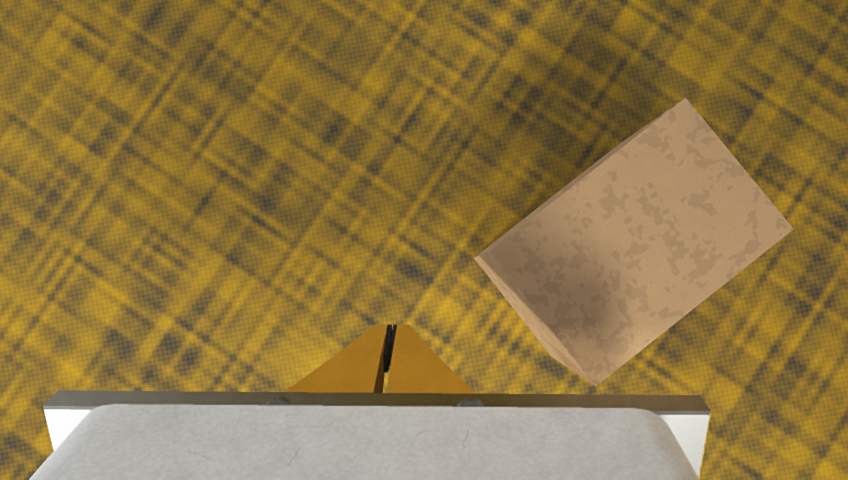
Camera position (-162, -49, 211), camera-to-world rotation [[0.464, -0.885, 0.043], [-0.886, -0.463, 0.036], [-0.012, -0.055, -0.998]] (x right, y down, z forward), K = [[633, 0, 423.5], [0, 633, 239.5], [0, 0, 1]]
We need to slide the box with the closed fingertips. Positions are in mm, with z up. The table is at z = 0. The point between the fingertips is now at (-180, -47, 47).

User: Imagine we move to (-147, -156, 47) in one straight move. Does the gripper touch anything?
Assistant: Yes.

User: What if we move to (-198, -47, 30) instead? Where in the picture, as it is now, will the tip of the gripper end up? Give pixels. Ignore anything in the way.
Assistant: (365, 385)
